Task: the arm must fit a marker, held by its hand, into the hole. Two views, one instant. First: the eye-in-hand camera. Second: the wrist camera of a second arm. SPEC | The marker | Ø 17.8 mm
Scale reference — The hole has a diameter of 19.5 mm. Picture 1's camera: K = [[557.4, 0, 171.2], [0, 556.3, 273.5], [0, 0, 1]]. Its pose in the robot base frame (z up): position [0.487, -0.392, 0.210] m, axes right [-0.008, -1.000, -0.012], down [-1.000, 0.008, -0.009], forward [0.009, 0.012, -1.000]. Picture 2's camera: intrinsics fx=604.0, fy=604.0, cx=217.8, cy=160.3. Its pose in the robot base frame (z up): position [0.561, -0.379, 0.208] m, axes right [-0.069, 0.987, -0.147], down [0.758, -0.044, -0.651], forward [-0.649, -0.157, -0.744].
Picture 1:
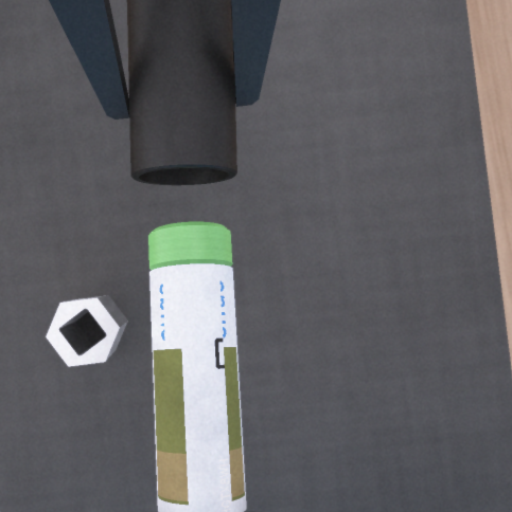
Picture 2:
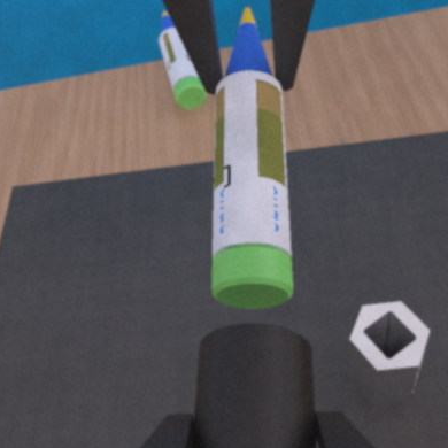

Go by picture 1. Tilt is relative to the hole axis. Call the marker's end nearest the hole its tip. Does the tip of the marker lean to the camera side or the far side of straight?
It leans to the far side, by 8°.
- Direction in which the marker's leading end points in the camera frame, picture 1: [-0.04, -0.99, 0.15]
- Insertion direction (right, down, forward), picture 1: [-0.02, -1.00, 0.01]
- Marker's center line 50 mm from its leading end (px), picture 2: (249, 114)
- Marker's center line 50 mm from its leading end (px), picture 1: (200, 470)
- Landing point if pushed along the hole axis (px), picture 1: (187, 176)
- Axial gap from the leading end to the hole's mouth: 11.7 mm
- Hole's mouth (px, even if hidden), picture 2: (255, 347)
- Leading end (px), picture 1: (189, 230)
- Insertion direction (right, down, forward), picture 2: [-0.05, 0.75, -0.65]
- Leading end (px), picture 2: (252, 296)
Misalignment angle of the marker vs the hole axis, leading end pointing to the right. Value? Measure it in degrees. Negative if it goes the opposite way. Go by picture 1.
-1
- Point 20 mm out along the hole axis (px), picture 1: (186, 269)
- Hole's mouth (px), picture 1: (184, 176)
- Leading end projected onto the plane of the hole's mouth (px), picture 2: (251, 348)
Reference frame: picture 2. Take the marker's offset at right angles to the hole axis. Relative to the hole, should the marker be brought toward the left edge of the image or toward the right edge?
It should be brought toward the right edge.
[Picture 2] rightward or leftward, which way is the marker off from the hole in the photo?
leftward
